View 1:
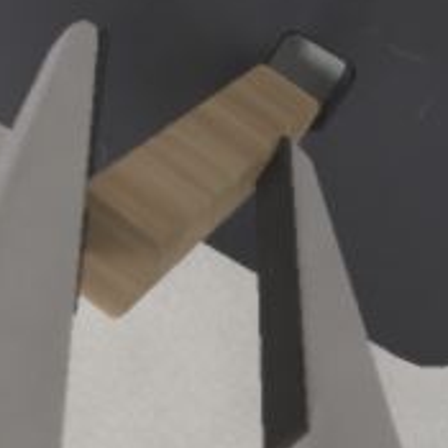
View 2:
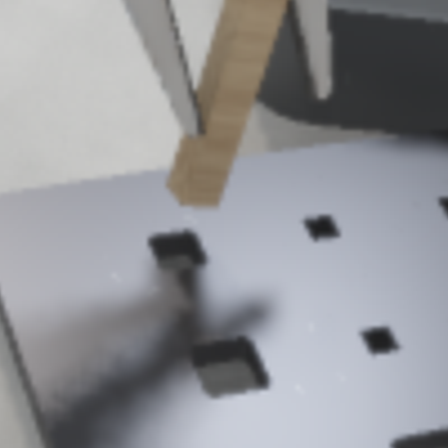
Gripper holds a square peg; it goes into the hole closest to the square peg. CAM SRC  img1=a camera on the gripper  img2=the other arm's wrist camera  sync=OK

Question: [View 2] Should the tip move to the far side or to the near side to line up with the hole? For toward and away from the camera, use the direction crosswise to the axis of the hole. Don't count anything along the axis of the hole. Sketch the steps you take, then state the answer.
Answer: Tip at (191, 197), hole at (178, 250)
Gap along the axis ≈ 10.2 mm
Pushed straight in, it lands at (186, 234)
Its miss has a component of 16.4 px to the far side
Scale that way ≈ 3.61 px/mm
Offset = 16.4 / 3.61 = 4.5 mm
So: Near side
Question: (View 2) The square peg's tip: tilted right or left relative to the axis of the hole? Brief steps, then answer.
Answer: Tip at (191, 197)
30 mm back along its center line: (237, 56)
If it were straight, that would be at (209, 78)
The difference has a component of 24.5 px right
At about 5.5 px/mm, that's 24.5 / 5.5 = 4.5 mm
Its tail end leans asin(4.5 / 30) = 9° that way, so its tip points left
So: Left
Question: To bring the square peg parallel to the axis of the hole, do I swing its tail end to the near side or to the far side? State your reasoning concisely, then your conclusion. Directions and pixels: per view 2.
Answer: If it were straight, the square peg would be seen about 47° from end-on
It's seen about 66° from end-on
Its tail end leans 66 - 47 = 19° to the far side, so its tip points to the near side
So: Near side
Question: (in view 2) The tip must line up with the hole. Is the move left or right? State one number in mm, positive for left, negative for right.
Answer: +1.1
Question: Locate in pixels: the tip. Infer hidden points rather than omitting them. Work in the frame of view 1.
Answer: (272, 112)
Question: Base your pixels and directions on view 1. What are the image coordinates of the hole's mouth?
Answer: (303, 83)
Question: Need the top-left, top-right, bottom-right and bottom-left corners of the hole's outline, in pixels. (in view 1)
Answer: (290, 29), (356, 69), (315, 136), (249, 96)
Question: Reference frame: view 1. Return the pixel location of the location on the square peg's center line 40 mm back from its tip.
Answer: (138, 221)
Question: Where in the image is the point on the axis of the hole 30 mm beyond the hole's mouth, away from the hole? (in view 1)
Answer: (330, 133)
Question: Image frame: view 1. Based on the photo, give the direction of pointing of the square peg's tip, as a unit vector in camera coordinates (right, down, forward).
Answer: [0.32, -0.12, 0.94]
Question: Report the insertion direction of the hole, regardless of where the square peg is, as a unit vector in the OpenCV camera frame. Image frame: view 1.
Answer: [-0.04, -0.07, 1.00]
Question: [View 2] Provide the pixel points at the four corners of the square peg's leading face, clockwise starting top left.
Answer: (163, 184), (203, 188), (220, 210), (179, 206)
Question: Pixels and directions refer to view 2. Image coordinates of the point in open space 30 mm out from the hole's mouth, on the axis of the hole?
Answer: (195, 135)
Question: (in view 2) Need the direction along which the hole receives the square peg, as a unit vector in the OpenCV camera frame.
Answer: [-0.02, 0.61, 0.79]
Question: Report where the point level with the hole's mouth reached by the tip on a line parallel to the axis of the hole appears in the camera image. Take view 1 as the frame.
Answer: (266, 96)
